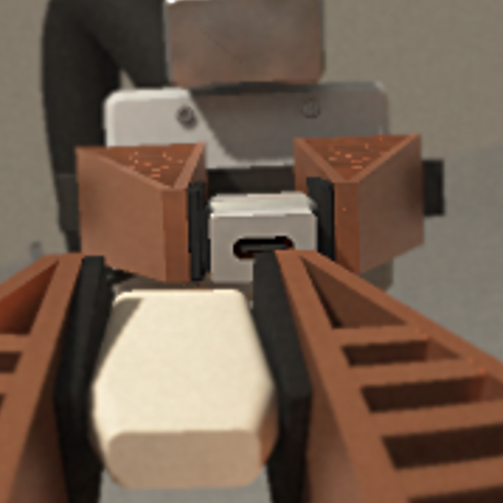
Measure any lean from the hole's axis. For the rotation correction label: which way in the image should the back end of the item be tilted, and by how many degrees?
Left, 5°

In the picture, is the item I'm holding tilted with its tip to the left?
Yes

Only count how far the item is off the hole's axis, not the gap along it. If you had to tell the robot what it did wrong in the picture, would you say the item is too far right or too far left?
I'd say it's too far left.

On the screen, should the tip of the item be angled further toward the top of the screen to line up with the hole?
No

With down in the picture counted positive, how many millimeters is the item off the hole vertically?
3 mm
